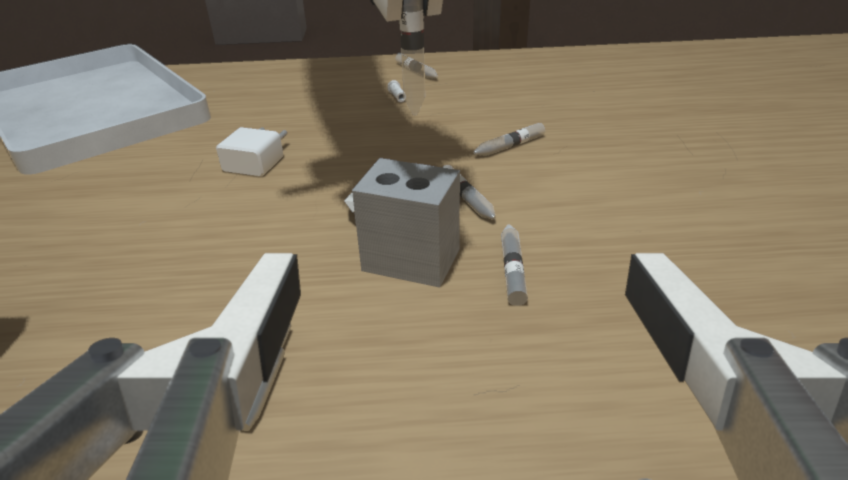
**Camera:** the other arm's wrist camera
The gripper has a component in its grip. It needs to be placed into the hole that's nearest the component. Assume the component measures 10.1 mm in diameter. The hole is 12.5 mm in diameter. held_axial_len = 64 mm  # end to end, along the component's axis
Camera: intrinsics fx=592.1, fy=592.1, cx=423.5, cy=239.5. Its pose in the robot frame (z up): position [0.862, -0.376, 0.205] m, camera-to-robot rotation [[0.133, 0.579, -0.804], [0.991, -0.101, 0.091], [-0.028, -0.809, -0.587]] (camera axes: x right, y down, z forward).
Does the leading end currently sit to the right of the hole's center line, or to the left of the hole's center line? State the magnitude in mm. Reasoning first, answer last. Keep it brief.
Leading end at (415, 114), hole at (417, 183)
Gap along the axis ≈ 36.8 mm
Pushed straight in, it lands at (417, 182)
Its miss has a component of 0.0 px to the right
Scale that way ≈ 1.98 px/mm
Offset = 0.0 / 1.98 = 0.0 mm
Answer: 0.0 mm

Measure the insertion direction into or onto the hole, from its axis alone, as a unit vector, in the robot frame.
[0.00, 0.00, -1.00]

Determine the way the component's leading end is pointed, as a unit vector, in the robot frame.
[0.00, 0.00, -1.00]

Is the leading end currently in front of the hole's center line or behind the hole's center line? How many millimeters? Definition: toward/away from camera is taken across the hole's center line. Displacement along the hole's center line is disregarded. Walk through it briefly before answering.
Leading end at (415, 114), hole at (417, 183)
Gap along the axis ≈ 36.8 mm
Pushed straight in, it lands at (417, 182)
Its miss has a component of 1.1 px away from the viewer
Scale that way ≈ 1.01 px/mm
Offset = 1.1 / 1.01 = 1.1 mm
Answer: 1.1 mm behind

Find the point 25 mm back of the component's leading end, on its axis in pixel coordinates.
(413, 62)

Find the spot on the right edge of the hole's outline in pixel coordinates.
(430, 183)

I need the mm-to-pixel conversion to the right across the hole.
2.0

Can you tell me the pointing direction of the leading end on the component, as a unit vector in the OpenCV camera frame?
[0.03, 0.81, 0.59]

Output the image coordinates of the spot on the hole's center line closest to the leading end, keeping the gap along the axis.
(415, 115)

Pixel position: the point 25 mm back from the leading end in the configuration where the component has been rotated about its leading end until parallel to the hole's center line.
(413, 62)
